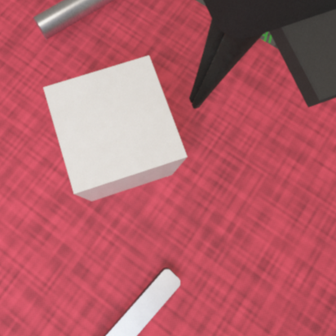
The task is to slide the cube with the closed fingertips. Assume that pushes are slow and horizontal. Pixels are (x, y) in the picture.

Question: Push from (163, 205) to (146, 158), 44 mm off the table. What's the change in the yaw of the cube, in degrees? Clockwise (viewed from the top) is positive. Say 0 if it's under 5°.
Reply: -9
